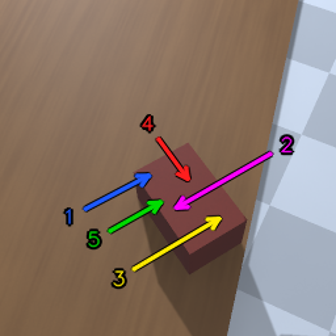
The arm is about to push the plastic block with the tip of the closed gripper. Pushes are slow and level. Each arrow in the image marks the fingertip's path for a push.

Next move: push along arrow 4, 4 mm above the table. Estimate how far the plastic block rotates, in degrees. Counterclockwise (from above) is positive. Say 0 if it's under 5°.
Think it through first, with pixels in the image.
The push goes from (158, 139) to (188, 179).
In the image, it goes mostly down.
The center of mass is at (188, 208). Projected to the push's height, it's at (188, 215).
The push's line passes right of the center of mass.
Pushing down, right of the center of mass, turns it clockwise.
Answer: -8
